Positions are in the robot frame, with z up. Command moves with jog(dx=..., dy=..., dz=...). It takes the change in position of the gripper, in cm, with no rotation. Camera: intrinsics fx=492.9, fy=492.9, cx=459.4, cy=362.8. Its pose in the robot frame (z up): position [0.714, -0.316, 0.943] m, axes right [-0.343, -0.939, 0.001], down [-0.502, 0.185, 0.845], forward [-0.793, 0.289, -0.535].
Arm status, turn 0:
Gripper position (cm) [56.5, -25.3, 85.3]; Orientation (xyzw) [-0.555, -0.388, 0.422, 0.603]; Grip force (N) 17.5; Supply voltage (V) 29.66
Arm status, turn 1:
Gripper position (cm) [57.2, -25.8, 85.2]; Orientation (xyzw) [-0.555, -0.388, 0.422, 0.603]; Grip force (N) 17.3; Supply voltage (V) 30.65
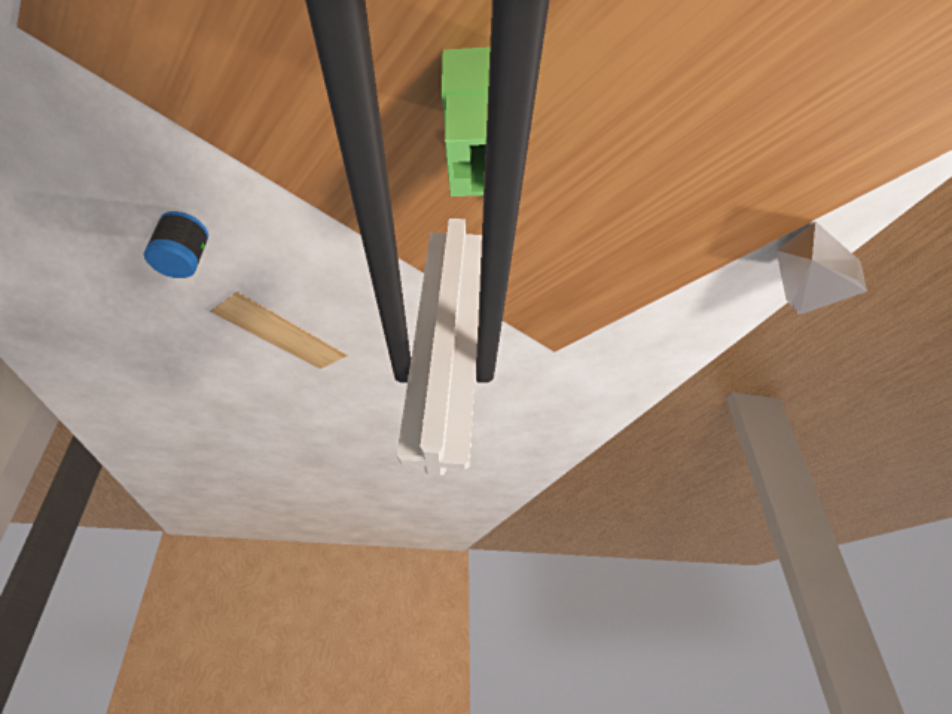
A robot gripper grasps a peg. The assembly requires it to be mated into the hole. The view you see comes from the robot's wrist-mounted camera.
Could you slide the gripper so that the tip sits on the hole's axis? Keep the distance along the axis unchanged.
jog(dx=-0.1, dy=-1.0, dz=0.0)
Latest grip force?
17.3 N
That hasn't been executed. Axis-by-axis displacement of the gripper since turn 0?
[0.7, -0.5, -0.1]
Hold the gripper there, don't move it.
jog(dx=0.0, dy=0.0, dz=0.0)
